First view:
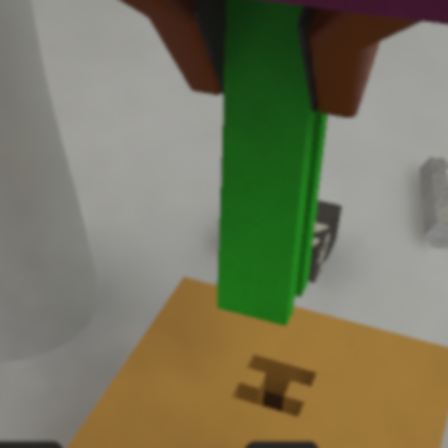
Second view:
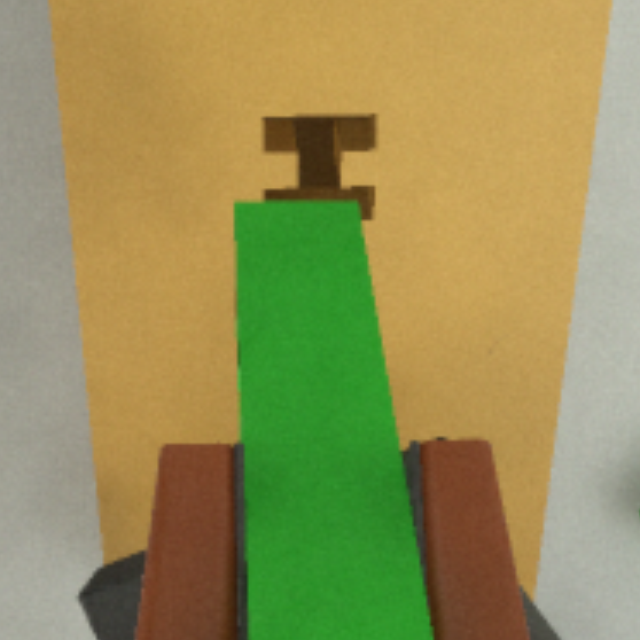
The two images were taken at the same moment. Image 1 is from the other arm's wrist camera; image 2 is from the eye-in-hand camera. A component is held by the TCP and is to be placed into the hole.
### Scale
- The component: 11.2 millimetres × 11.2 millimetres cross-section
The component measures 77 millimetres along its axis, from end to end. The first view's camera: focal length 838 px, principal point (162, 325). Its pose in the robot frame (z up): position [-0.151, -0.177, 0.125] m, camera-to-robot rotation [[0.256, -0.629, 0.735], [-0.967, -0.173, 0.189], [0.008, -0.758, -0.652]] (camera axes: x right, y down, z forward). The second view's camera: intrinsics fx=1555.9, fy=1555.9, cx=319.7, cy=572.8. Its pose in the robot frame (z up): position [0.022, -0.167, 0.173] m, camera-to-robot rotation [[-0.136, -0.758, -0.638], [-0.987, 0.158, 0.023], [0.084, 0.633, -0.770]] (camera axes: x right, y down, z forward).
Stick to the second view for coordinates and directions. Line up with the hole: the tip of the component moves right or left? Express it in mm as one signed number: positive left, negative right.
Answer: -3.7
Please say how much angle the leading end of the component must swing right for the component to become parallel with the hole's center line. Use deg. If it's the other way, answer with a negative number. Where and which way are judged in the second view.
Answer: -1
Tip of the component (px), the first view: (262, 296)
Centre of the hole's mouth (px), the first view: (275, 384)
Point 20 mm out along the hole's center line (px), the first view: (287, 292)
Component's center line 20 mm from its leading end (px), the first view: (271, 185)
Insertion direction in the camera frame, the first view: [-0.01, 0.76, 0.65]
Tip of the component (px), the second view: (295, 256)
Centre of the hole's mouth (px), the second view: (319, 169)
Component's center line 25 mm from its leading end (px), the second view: (309, 405)
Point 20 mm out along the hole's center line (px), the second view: (337, 264)
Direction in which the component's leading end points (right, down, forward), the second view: [-0.06, -0.63, 0.77]
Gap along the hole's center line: 18.0 mm
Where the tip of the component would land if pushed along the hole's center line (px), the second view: (282, 172)
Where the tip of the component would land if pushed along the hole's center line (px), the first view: (253, 378)
